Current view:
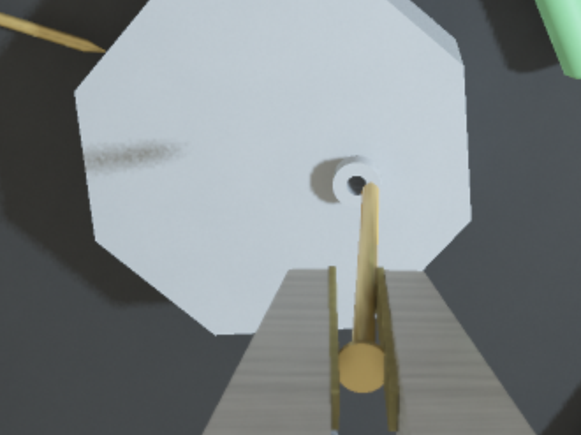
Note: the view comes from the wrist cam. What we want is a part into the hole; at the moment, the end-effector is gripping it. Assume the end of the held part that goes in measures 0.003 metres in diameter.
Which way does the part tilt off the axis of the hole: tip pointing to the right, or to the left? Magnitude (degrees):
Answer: 1 deg right
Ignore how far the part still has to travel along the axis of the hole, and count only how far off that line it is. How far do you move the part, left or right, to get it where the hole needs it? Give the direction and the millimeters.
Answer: 3 mm left
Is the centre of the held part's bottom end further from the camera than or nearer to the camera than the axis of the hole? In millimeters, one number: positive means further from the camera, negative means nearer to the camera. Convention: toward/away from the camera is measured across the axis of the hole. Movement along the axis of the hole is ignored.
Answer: -12
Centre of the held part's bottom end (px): (371, 182)
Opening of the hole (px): (356, 185)
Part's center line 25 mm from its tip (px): (368, 236)
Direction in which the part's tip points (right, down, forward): [0.06, -0.26, 0.96]
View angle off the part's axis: 20 deg
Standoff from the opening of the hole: 31 mm
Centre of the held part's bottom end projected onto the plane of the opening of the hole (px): (372, 131)
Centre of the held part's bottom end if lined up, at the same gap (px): (353, 244)
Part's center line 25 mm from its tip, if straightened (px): (370, 236)
